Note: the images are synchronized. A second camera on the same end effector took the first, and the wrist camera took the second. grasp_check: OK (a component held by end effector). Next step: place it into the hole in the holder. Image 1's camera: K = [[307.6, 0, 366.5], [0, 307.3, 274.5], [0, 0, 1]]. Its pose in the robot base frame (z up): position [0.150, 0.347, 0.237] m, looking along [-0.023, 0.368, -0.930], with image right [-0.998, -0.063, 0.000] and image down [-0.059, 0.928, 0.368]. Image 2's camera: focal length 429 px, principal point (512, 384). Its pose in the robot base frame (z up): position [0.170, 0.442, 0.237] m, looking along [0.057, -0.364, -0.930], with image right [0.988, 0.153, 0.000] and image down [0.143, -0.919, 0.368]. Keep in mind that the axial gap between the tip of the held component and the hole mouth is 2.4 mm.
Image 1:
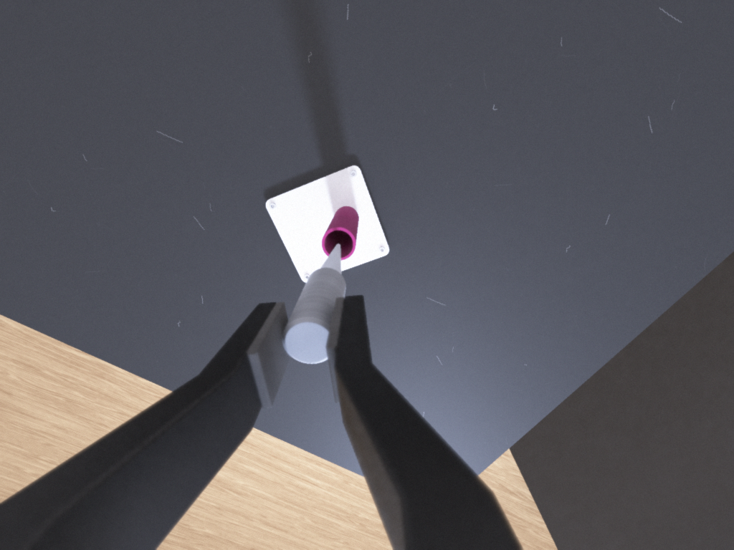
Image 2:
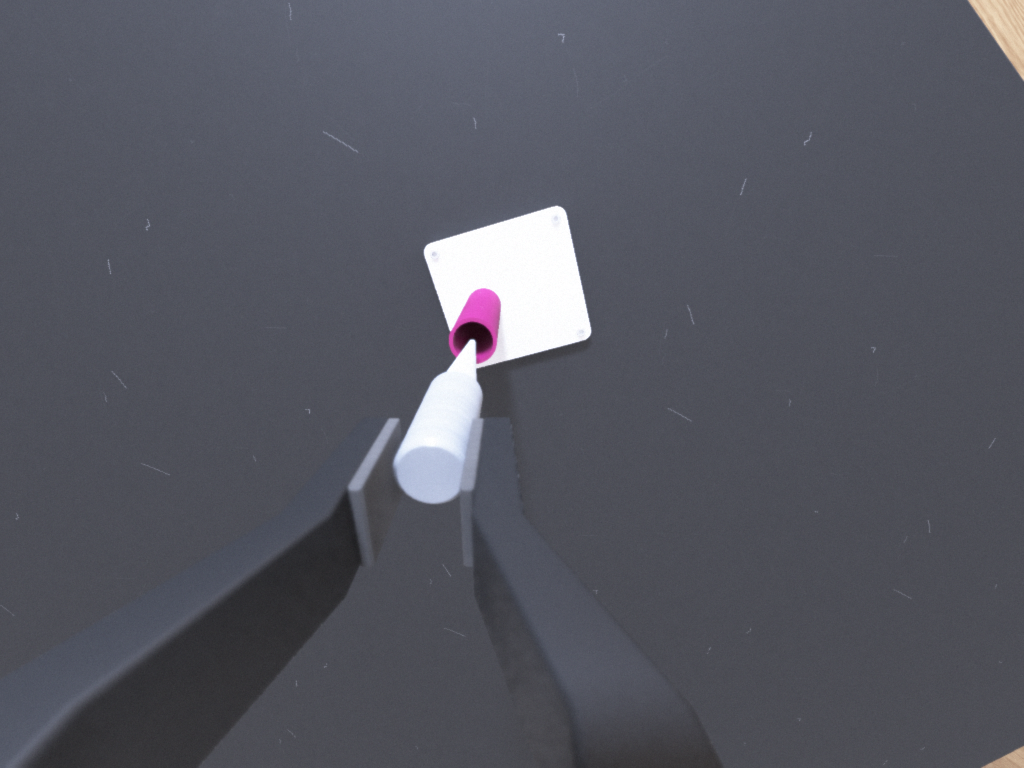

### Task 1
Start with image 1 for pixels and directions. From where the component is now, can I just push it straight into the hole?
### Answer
Yes. It's lined up and straight, so guide it straight in.
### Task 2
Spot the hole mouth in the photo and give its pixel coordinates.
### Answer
(338, 244)
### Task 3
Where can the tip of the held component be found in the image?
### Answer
(338, 245)
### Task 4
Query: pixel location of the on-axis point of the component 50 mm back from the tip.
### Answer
(327, 282)
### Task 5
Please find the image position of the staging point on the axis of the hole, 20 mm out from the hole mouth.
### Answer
(335, 255)
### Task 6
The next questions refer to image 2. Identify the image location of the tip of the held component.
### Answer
(472, 342)
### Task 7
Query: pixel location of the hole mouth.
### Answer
(472, 341)
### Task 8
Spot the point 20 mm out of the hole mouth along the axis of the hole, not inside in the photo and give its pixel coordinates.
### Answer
(468, 357)
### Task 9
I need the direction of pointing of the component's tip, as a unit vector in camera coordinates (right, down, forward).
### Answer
[0.00, -0.37, 0.93]
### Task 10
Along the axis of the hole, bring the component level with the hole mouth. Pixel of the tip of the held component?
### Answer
(472, 340)
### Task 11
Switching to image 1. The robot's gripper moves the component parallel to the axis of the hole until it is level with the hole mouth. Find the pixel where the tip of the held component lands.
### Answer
(338, 244)
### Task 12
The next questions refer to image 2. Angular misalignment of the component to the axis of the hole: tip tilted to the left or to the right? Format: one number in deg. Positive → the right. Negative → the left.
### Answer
0
